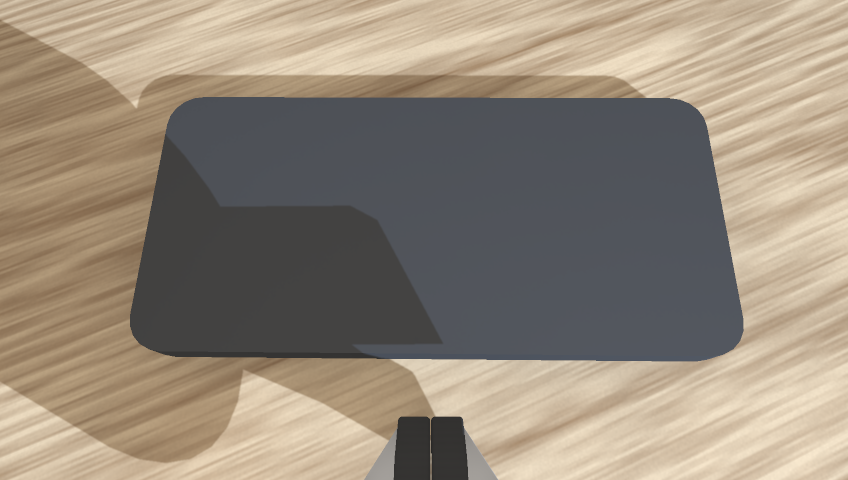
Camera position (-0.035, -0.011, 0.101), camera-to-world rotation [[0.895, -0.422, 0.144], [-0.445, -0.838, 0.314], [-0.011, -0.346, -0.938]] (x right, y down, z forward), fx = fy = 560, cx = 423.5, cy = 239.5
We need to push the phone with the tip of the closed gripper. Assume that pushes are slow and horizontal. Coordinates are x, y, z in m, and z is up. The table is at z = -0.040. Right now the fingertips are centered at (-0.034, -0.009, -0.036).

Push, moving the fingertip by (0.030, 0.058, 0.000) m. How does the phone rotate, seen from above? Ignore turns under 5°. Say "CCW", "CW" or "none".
none
